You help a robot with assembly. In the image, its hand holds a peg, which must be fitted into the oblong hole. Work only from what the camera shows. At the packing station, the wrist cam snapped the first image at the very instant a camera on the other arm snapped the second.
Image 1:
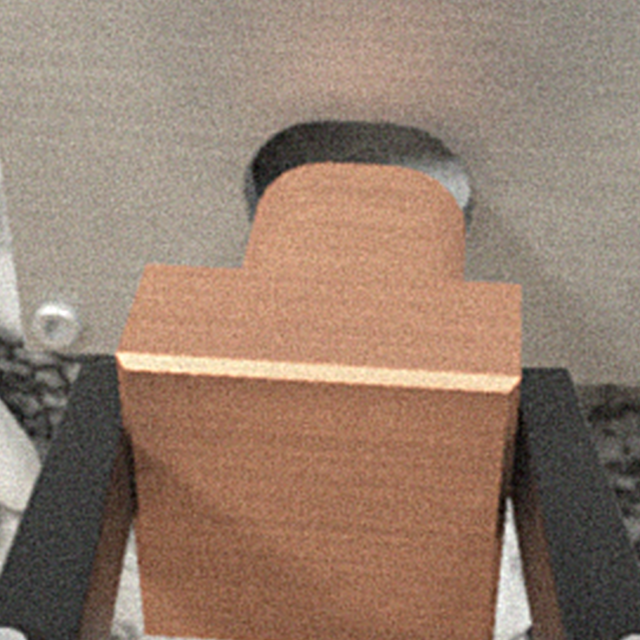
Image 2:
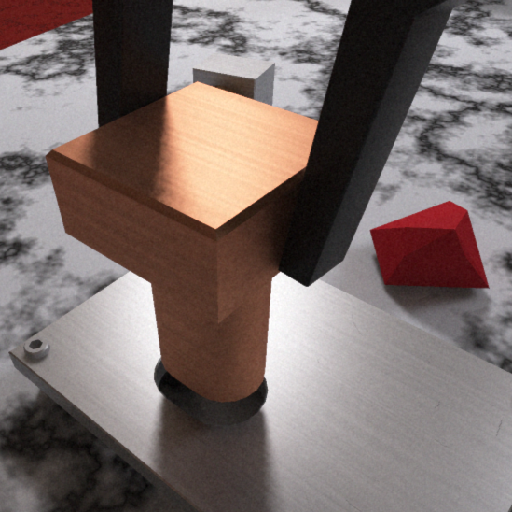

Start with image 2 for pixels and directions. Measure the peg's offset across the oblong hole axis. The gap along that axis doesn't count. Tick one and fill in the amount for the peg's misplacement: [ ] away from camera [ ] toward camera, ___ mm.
Toward camera, 0.6 mm
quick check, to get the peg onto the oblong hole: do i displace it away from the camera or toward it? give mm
away from the camera, 0.6 mm
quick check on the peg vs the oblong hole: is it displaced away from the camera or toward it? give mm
toward the camera, 0.6 mm
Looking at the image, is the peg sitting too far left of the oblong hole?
No
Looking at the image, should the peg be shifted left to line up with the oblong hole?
Yes
